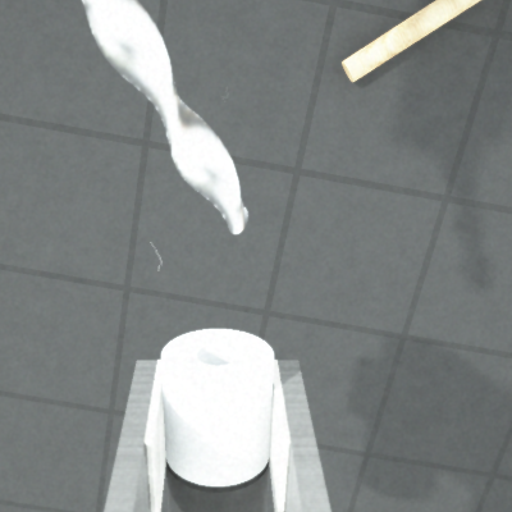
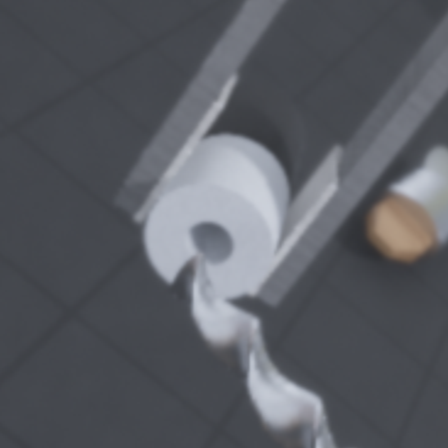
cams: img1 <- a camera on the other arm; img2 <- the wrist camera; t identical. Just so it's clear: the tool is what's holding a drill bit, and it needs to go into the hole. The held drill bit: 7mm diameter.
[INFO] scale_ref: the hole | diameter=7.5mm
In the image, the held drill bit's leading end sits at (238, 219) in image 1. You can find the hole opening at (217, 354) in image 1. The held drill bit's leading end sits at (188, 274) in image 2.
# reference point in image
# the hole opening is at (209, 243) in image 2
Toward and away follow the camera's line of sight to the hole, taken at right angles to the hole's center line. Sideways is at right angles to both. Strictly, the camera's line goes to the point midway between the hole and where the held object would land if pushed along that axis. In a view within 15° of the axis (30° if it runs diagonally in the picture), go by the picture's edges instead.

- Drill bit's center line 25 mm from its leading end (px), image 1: (142, 62)
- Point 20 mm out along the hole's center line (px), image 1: (217, 246)
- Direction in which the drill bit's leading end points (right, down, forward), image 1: [0.48, 0.66, 0.58]
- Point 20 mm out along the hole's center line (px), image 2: (185, 303)
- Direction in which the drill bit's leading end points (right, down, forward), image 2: [-0.51, -0.58, 0.64]
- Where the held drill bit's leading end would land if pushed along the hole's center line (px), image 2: (221, 194)
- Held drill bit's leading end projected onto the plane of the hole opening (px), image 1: (235, 379)
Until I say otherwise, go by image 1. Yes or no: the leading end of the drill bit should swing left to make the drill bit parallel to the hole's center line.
Yes
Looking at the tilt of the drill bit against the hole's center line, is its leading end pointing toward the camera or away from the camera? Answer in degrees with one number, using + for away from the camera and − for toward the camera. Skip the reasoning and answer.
15
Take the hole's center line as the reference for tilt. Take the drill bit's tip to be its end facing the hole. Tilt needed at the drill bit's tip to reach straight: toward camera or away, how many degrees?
Toward, 15°
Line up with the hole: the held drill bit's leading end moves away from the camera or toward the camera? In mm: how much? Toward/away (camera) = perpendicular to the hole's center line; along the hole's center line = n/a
Away, 8 mm
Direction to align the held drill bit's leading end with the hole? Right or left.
Left
